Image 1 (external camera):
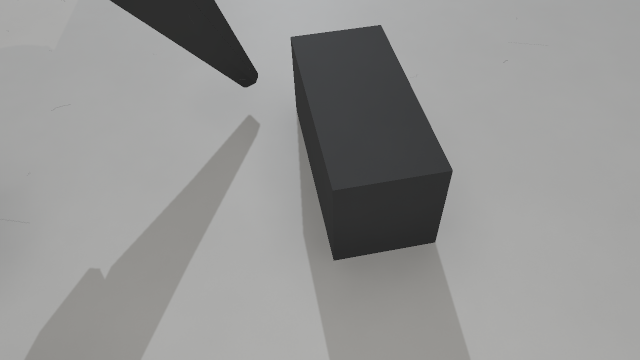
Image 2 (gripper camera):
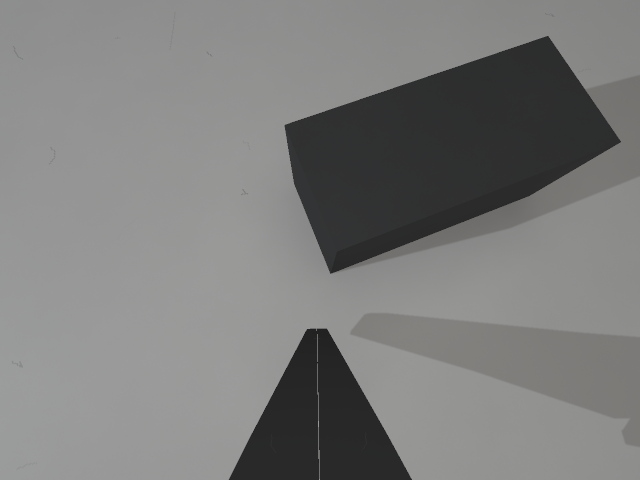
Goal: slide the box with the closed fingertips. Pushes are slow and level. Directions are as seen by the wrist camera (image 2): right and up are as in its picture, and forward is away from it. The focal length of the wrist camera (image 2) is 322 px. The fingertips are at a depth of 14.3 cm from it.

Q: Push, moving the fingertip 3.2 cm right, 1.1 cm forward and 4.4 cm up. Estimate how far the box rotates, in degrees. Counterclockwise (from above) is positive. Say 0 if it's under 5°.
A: -8
